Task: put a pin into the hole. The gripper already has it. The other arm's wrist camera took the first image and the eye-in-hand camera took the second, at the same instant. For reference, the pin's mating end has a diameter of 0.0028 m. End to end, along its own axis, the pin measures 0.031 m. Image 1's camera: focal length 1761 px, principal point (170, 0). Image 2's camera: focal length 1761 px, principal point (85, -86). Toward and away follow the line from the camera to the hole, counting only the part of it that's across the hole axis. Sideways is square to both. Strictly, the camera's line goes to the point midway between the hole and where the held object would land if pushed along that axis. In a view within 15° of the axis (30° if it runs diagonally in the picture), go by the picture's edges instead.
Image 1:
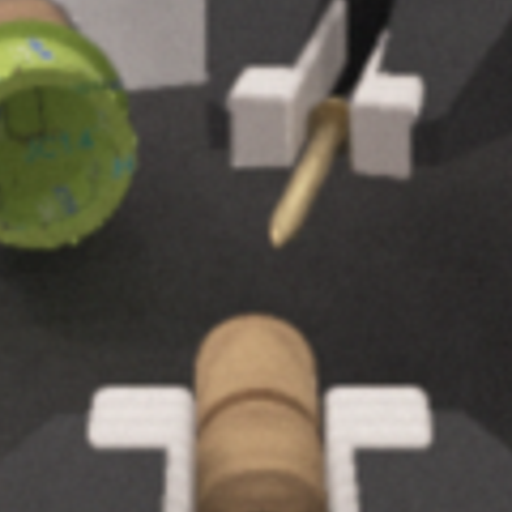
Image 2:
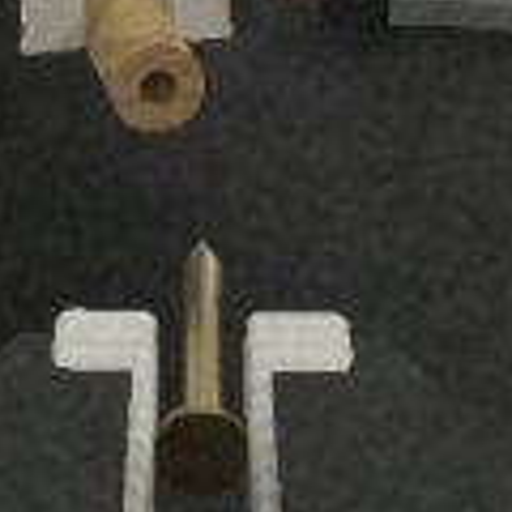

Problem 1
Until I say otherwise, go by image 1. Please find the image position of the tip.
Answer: (276, 246)

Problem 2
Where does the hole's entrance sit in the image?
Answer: (255, 369)

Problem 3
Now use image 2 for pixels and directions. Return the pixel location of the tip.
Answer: (201, 242)

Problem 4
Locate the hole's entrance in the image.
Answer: (158, 89)

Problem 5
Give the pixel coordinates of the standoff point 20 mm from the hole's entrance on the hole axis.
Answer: (209, 180)

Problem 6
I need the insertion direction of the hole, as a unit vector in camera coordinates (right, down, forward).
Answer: [-0.18, -0.30, 0.94]

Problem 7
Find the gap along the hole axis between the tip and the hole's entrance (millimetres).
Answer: 27.3

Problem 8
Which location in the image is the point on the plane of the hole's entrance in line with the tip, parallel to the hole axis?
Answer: (132, 108)

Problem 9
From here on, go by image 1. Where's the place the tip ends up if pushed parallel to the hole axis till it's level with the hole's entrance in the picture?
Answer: (287, 390)

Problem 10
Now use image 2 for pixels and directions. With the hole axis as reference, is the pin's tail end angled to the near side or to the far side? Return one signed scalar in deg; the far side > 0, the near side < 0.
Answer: -8

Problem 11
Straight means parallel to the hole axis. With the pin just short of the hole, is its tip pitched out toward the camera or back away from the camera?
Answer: Back away from the camera

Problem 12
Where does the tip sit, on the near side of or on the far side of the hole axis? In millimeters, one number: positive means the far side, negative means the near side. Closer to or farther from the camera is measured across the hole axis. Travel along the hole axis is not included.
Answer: +0.6

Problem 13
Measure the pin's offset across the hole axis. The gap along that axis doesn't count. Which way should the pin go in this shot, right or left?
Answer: It should go right.

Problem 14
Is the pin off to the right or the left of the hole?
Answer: It's off to the left.

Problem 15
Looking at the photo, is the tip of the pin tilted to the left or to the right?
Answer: To the right.

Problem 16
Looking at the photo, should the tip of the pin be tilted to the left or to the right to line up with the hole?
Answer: To the left.
